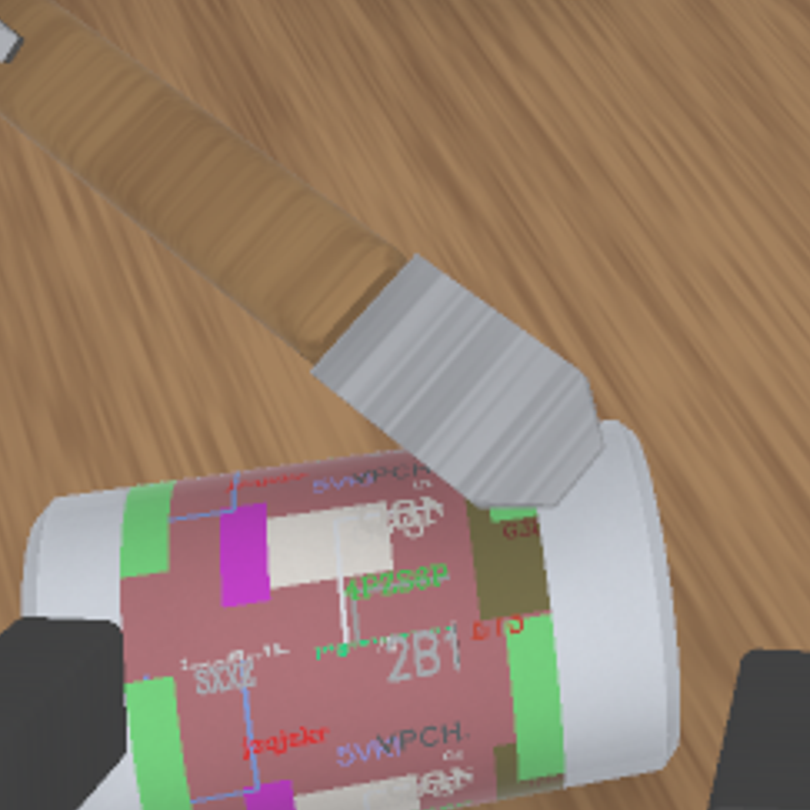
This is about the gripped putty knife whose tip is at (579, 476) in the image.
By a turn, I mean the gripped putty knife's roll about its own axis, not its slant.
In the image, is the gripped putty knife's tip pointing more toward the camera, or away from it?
Toward
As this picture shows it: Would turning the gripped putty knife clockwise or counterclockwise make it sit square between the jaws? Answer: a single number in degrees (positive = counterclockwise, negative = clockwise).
17
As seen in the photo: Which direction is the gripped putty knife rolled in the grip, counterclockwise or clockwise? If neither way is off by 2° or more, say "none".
Clockwise
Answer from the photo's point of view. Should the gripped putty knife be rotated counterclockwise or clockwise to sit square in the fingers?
Counterclockwise
